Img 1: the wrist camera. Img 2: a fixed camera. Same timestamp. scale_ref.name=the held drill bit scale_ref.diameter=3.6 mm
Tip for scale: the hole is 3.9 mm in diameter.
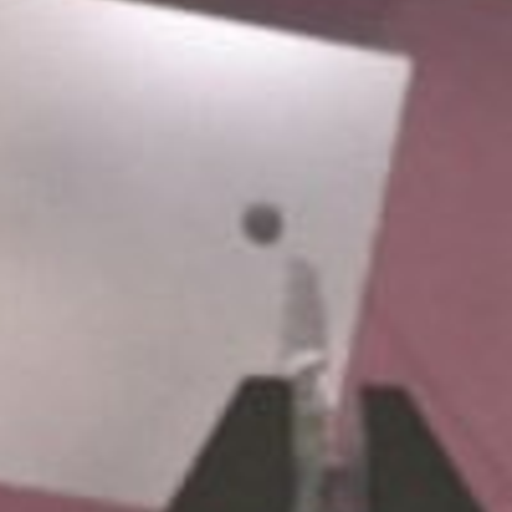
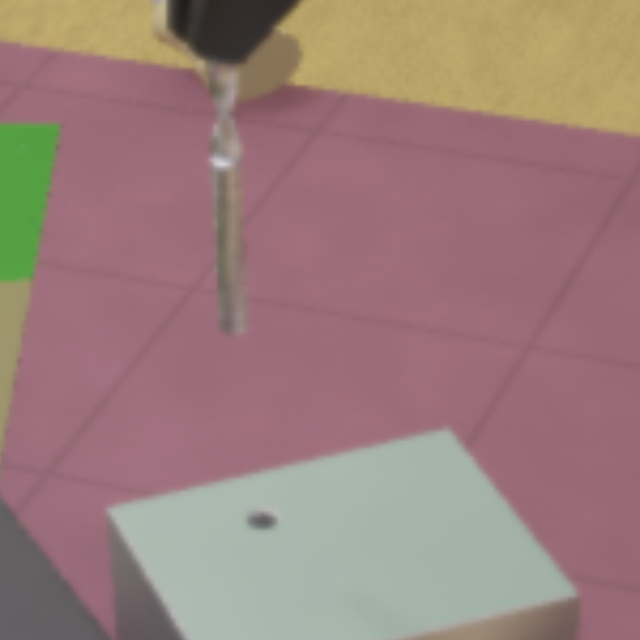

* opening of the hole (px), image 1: [262, 225]
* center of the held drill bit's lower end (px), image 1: [296, 281]
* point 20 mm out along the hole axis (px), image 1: [263, 278]
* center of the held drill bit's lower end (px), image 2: [233, 330]
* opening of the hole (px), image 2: [262, 518]
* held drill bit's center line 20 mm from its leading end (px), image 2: [227, 188]
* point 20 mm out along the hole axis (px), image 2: [257, 386]
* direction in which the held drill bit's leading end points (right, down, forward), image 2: [0.05, 0.83, 0.55]
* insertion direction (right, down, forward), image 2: [0.05, 0.83, 0.55]
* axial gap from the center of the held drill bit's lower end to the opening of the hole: 28 mm
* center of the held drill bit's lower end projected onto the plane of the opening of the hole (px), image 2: [241, 513]
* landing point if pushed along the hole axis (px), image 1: [289, 207]
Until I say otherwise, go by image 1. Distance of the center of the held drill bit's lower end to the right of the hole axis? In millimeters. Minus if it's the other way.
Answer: 3
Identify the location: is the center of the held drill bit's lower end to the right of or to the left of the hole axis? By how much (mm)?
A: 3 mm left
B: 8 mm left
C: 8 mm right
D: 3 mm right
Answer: D
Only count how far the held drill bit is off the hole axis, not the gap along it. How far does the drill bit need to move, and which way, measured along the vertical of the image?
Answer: 2 mm toward the bottom
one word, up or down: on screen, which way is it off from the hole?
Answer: up
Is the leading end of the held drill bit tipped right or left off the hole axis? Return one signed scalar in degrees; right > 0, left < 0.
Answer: 0
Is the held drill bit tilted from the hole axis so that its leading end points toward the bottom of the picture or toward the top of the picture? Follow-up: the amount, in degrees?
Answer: 0 deg
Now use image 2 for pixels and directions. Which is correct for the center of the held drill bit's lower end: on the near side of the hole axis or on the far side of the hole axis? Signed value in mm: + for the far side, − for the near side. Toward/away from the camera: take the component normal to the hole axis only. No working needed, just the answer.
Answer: 1
